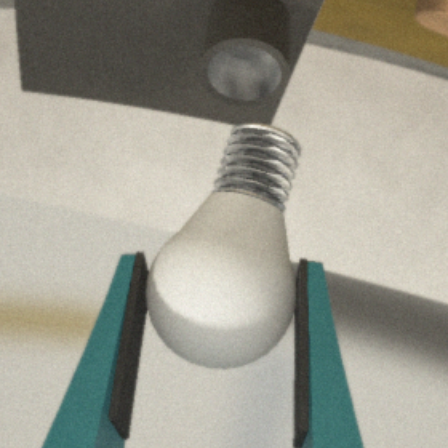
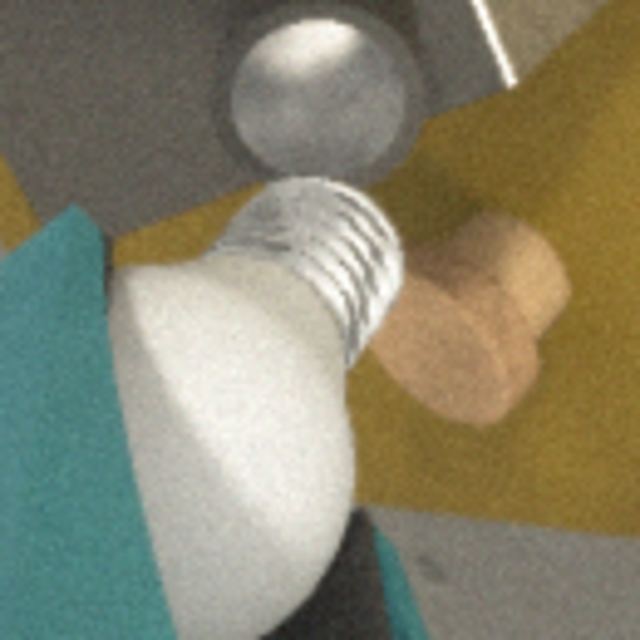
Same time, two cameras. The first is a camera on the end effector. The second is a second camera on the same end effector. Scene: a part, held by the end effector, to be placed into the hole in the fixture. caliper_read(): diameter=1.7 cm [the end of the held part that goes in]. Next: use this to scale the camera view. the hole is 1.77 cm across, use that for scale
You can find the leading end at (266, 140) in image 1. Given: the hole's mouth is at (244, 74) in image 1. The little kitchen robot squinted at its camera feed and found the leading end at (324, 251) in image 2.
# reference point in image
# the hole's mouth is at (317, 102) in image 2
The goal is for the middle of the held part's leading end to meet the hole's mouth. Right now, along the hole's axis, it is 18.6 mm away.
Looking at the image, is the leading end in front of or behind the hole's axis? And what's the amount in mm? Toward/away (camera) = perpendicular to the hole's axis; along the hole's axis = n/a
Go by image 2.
7.1 mm behind
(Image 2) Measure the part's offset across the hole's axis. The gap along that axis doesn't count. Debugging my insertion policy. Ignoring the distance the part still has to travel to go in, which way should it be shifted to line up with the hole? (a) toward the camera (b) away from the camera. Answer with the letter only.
a
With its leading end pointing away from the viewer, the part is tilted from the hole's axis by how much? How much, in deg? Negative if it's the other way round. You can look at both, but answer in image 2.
-1
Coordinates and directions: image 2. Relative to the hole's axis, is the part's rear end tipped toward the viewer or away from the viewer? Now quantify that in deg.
1 degree away
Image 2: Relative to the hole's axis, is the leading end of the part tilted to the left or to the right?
Right
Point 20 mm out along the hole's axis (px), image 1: (238, 131)
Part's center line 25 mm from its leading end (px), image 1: (236, 242)
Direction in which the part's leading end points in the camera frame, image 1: [0.27, -0.96, 0.10]
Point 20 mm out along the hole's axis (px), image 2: (315, 190)
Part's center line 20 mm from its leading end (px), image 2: (237, 359)
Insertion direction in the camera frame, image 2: [0.03, -0.52, 0.86]
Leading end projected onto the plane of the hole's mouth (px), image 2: (325, 164)
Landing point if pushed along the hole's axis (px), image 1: (269, 86)
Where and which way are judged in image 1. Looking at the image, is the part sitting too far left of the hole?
No
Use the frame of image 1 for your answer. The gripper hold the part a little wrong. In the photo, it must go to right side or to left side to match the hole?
Left side
